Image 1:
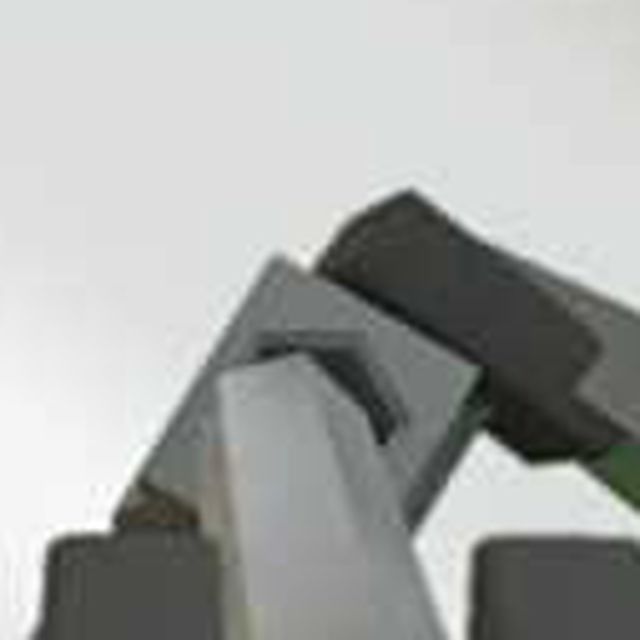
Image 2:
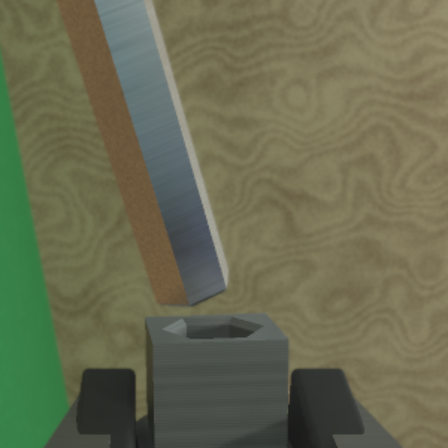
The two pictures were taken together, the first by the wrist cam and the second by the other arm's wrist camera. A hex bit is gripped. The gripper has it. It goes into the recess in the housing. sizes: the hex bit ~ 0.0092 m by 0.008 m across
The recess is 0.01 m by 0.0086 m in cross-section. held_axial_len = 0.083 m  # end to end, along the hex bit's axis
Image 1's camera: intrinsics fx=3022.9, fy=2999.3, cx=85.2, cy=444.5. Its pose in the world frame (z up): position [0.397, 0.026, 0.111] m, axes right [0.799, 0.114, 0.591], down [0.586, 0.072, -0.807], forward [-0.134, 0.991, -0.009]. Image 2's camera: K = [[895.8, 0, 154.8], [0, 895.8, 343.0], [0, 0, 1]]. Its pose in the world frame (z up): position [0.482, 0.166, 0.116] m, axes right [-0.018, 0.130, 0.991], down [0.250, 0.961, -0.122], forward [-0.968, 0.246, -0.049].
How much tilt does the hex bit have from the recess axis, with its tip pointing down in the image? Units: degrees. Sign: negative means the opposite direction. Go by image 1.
-20.5
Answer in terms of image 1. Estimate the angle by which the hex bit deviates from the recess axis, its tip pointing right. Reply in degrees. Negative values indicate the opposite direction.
-1.2
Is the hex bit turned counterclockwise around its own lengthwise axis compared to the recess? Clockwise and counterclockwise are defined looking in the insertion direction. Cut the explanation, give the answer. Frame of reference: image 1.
yes
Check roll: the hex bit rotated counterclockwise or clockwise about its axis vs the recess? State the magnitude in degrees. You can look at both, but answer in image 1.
16.8° counterclockwise
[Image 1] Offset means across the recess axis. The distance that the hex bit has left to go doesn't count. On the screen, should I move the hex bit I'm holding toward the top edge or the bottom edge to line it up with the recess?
top
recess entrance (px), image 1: [307, 420]
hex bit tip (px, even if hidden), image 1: [279, 433]
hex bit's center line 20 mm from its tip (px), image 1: [297, 513]
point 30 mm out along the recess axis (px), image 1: [325, 306]
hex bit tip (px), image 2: [194, 290]
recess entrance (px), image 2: [213, 327]
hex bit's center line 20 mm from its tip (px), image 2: [141, 119]
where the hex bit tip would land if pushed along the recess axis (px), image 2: [194, 326]
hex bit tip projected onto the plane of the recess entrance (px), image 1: [278, 445]
